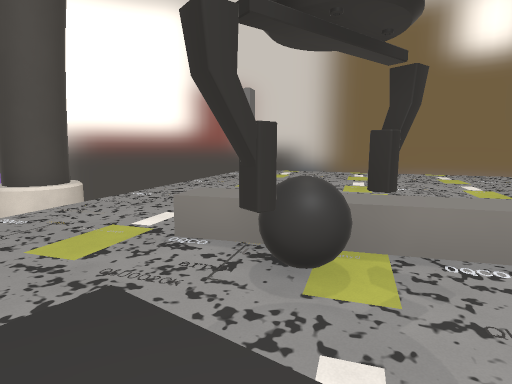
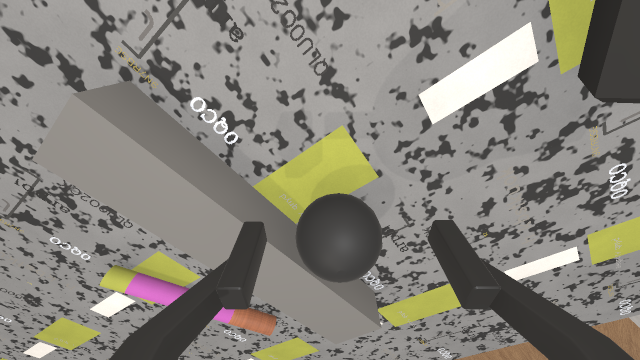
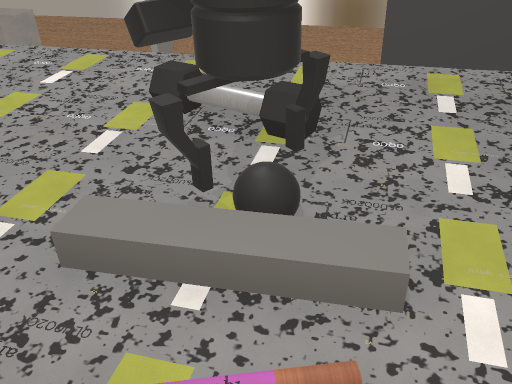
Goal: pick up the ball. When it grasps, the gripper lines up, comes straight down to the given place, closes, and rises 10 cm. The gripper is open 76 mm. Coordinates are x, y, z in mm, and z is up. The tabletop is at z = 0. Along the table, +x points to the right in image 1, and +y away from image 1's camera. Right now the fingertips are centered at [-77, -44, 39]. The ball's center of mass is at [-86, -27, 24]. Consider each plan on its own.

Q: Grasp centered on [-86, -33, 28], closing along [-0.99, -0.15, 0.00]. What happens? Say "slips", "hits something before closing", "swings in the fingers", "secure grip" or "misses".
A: secure grip

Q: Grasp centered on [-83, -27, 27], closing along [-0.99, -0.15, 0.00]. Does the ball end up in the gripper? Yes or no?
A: Yes

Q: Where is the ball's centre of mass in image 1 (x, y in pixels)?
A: [304, 221]

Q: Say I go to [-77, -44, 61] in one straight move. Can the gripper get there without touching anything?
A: Yes

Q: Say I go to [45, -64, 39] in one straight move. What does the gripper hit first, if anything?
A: Nothing

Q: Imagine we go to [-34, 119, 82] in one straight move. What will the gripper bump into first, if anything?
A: Nothing
